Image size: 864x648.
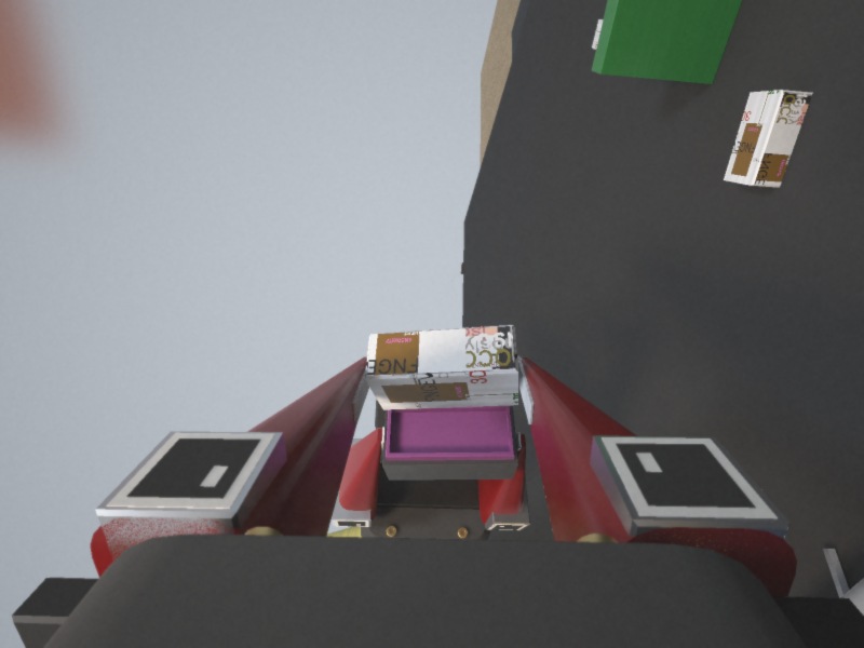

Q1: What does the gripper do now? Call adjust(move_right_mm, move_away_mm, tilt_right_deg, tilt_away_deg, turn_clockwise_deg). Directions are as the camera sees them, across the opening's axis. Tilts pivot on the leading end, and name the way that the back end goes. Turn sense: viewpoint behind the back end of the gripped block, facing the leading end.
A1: adjust(-0.5, -2.6, 6, 0, -1)
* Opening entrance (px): [449, 429]
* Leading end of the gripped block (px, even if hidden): [450, 386]
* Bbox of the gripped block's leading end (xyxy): [386, 364, 515, 408]
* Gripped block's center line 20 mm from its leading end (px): [440, 353]
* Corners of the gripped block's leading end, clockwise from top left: [389, 370], [512, 364], [515, 403], [386, 408]
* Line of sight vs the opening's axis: 20 deg
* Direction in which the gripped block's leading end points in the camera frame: [0.15, 0.53, 0.83]
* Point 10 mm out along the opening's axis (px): [449, 419]
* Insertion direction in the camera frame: [0.04, 0.53, 0.84]
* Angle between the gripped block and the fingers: 54 deg
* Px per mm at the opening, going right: 3.0
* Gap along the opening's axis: 0.0291 m
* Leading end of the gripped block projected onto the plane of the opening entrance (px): [450, 422]
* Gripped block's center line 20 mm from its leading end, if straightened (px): [449, 353]
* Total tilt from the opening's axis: 6 deg
